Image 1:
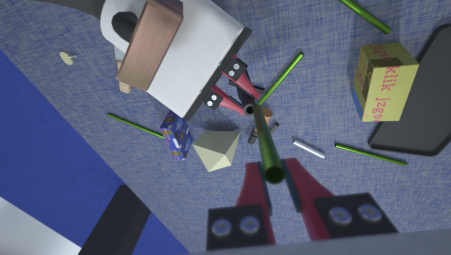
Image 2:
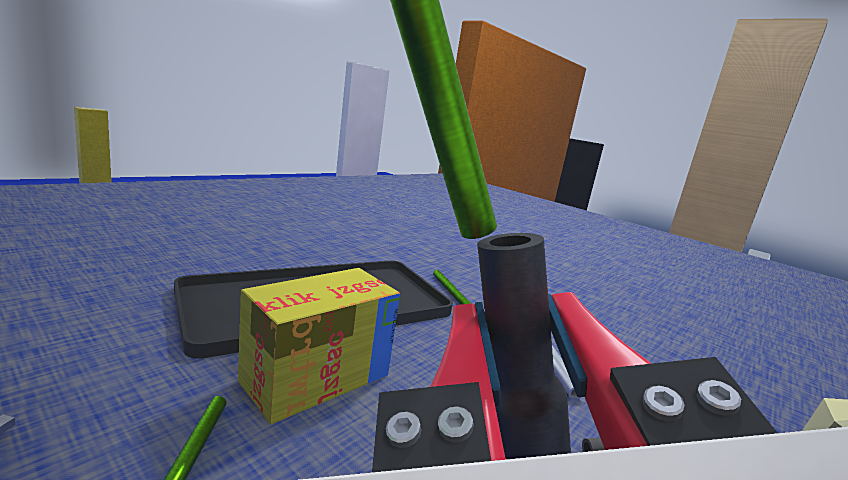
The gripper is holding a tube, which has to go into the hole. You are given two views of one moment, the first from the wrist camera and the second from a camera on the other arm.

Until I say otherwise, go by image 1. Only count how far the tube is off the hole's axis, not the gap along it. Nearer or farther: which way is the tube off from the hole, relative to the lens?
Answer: Nearer

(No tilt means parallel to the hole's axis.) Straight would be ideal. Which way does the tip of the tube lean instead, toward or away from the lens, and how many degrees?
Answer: Away from the lens, 17°

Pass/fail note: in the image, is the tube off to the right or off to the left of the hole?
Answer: Off to the right

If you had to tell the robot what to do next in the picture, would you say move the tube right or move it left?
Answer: I'd say move it left.

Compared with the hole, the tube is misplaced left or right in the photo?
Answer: Right
